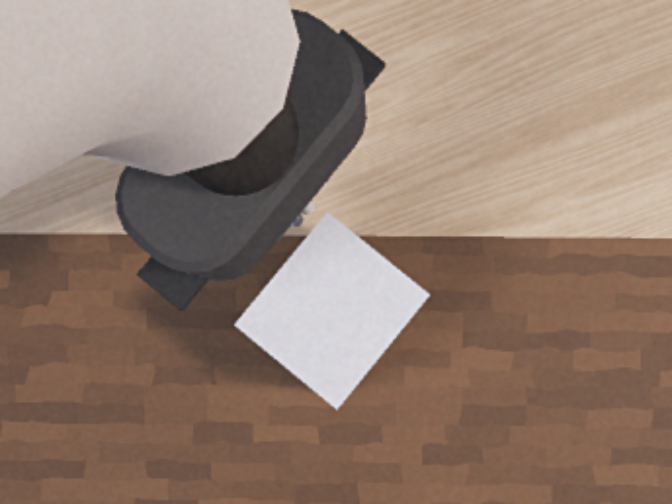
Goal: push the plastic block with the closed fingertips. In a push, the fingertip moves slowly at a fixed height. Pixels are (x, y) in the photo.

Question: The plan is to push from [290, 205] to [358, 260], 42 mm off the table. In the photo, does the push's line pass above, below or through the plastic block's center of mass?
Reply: Above it

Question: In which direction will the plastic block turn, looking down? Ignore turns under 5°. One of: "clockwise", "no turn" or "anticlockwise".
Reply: clockwise
